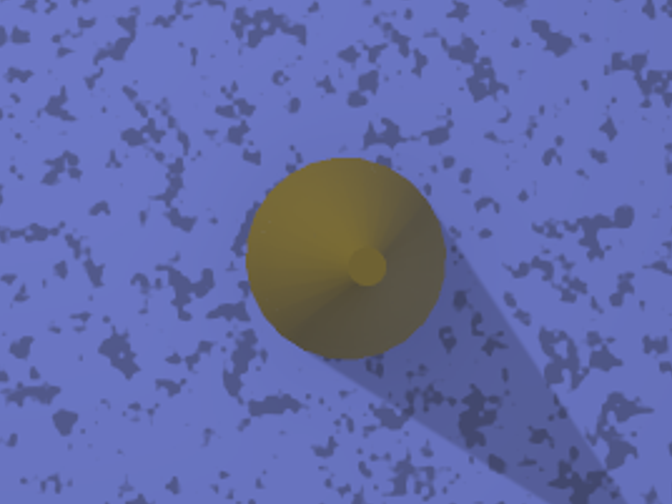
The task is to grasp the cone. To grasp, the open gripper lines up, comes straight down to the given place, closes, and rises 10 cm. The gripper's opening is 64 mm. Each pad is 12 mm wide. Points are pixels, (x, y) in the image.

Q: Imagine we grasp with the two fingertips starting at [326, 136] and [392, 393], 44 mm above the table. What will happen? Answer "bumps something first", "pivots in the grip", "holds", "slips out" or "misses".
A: holds
